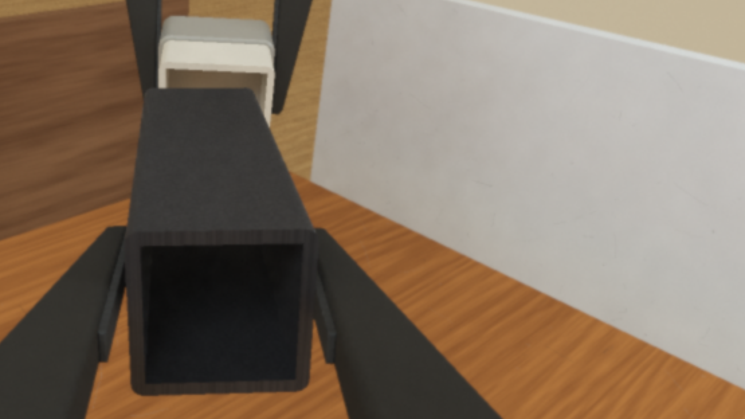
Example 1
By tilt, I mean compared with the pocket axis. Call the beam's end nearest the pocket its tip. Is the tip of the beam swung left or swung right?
It's swung left.
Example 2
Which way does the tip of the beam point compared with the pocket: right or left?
Left
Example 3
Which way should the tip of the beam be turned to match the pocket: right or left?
Right
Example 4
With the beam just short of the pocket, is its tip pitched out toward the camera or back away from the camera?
Back away from the camera
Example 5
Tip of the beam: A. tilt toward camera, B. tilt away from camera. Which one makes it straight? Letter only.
A
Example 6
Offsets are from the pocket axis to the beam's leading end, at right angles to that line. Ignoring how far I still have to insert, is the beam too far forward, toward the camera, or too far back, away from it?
It's too far forward.
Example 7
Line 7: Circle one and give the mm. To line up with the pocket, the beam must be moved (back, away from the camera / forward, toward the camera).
Back, away from the camera, 6.2 mm
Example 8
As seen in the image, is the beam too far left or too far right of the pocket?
Too far left
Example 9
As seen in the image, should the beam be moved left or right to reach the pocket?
Right
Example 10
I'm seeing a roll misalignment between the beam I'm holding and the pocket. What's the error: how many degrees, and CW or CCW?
2.2° CCW
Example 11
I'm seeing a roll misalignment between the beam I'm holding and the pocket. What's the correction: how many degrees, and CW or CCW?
2.2° CW
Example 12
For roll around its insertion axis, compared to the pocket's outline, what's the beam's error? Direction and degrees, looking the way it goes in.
Counterclockwise 2.2°
